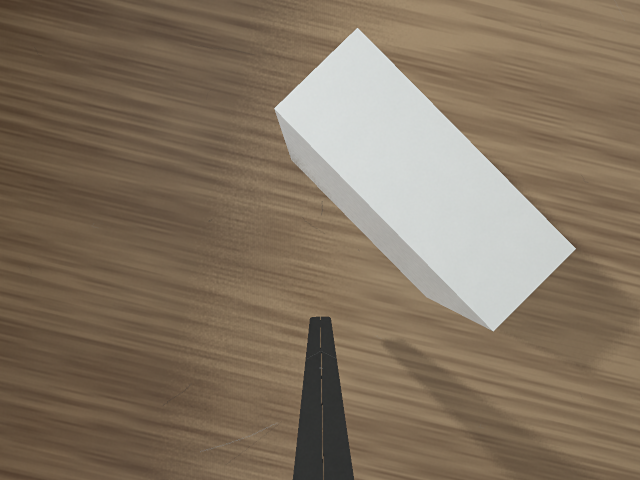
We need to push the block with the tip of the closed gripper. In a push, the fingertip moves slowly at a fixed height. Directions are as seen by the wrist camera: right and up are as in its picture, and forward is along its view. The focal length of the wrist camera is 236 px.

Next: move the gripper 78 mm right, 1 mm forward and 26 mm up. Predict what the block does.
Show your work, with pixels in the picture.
The push goes from (320, 319) to (460, 272).
In the picture, it goes mostly right.
The center of mass is at (399, 193).
The push's line passes below the center of mass.
Pushing right, below the center of mass, turns it counterclockwise.
Answer: It slides, and turns counterclockwise by about 15° (seen from above).

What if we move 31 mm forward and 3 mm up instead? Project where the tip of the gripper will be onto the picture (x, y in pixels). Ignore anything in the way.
(320, 299)
